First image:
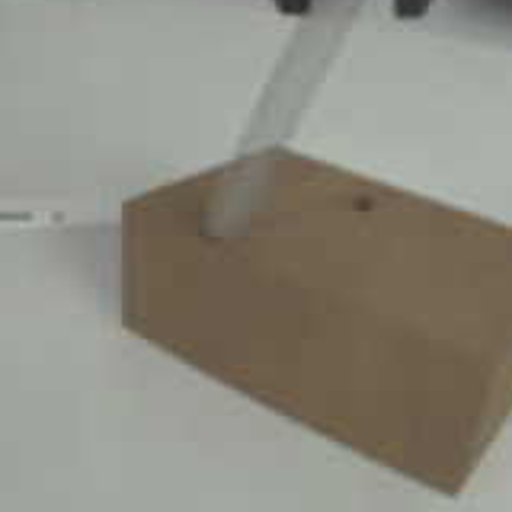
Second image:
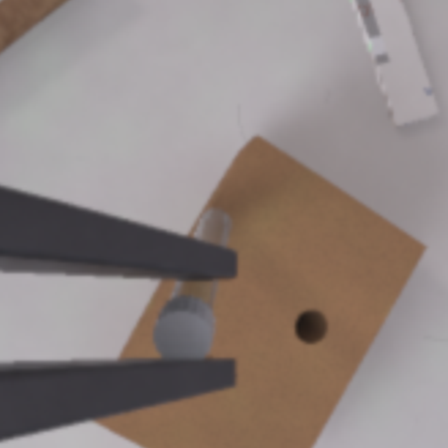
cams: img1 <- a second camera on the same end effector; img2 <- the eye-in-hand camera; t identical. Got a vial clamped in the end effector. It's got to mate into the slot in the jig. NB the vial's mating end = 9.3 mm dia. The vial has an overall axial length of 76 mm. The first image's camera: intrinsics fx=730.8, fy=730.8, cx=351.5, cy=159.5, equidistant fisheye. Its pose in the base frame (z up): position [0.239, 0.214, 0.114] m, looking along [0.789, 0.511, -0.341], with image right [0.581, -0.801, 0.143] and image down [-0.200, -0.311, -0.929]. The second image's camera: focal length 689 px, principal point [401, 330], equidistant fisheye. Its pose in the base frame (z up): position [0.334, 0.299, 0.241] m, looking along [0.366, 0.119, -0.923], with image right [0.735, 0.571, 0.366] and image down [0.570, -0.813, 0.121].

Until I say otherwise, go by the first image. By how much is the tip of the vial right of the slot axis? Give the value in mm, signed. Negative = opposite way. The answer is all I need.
-32
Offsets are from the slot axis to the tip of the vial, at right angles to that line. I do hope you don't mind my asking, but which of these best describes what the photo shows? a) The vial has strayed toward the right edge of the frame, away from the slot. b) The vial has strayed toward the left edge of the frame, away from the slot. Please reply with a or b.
b
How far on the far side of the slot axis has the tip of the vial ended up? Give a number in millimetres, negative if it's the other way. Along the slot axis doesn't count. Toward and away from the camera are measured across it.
-29
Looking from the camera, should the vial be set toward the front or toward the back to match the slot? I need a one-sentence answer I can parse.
It should be set toward the back.
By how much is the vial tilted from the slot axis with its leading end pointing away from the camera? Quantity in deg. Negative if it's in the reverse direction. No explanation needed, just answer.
11
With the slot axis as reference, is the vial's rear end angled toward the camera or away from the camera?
Toward
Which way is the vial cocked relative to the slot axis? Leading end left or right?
Left
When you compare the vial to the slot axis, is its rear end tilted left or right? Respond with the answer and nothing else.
Right
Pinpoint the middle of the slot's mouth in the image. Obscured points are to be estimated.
[354, 203]
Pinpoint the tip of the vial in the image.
[221, 227]
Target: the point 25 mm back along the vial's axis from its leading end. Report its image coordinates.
[264, 142]
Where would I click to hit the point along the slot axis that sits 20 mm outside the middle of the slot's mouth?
[365, 132]
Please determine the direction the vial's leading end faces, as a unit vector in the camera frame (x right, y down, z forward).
[-0.45, 0.76, 0.47]
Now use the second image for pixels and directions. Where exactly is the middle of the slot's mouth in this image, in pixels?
[311, 326]
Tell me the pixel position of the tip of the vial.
[215, 223]
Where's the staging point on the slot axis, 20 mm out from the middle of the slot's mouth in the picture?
[328, 335]
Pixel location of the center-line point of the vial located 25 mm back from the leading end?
[207, 251]
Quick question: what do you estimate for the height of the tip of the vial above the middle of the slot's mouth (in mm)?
3 mm
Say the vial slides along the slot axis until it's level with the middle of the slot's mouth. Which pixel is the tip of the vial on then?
[214, 223]
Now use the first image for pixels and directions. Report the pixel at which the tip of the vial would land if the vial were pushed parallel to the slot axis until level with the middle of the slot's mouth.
[220, 237]
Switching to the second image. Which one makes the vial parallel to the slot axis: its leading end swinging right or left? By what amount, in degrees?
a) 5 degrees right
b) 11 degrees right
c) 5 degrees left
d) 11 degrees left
d
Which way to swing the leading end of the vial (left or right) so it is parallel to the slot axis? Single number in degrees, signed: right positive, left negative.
-11
